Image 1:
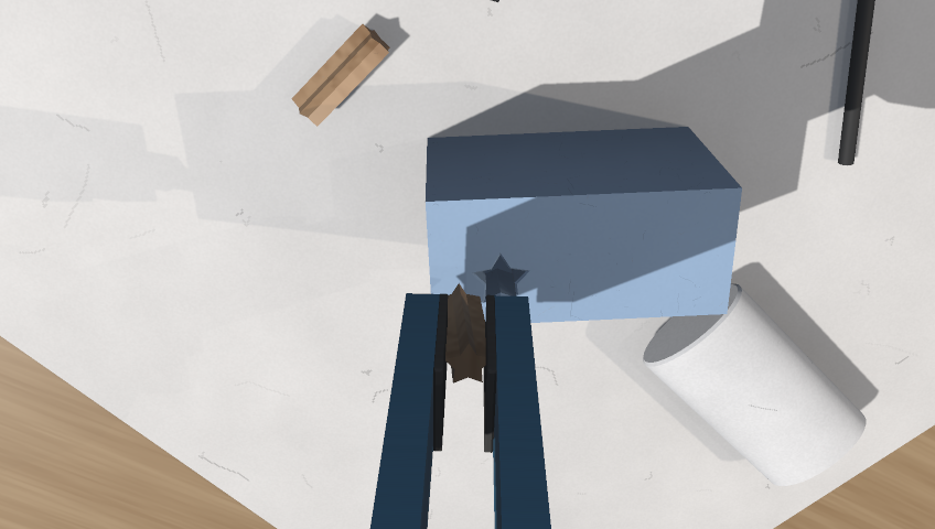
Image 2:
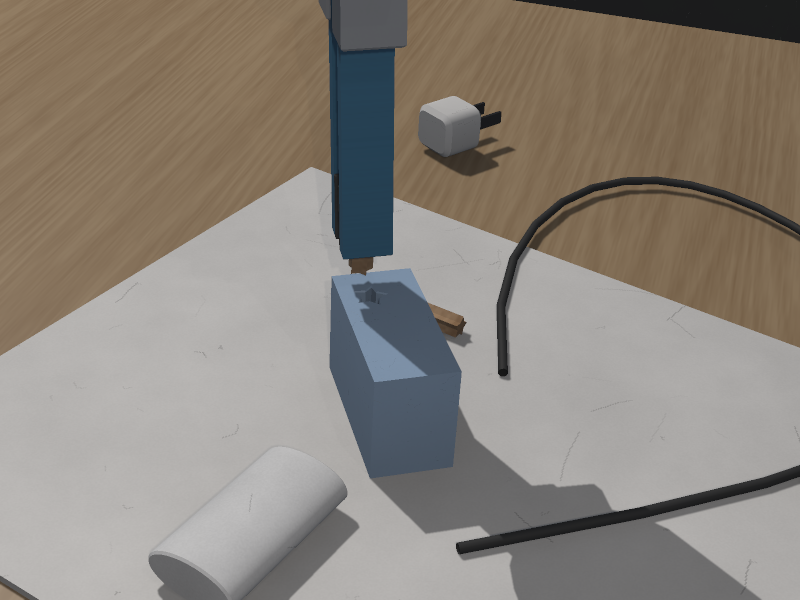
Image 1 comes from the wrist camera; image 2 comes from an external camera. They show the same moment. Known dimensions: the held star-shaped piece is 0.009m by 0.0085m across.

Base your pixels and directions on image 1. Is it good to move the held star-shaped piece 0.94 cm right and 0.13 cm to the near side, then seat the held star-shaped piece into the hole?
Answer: No. Tilt the held star-shaped piece's tail end 3 degrees left, pivoting on its tip. Turn it 3 degrees counterclockwise, as seen from its tail end. Then make that move, and guide it straight in.
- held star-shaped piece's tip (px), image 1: [458, 302]
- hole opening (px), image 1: [500, 280]
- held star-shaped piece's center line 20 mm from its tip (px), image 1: [466, 351]
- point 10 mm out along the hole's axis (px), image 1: [503, 303]
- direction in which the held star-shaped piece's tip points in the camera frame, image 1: [-0.08, -0.42, 0.90]
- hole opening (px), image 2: [370, 295]
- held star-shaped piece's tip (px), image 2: [359, 268]
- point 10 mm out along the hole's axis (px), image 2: [371, 272]
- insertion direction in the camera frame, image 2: [-0.05, 0.83, 0.55]
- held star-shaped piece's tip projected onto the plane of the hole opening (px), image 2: [359, 282]
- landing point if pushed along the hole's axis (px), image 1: [457, 289]
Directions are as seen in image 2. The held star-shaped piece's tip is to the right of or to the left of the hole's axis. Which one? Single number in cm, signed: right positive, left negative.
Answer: -0.42
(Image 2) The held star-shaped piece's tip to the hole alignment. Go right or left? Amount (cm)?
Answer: right, 0.42 cm
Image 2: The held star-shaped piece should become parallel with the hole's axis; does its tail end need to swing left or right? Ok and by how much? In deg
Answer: left, 2 degrees
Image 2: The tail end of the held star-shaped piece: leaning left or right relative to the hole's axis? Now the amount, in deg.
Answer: right, 2 degrees
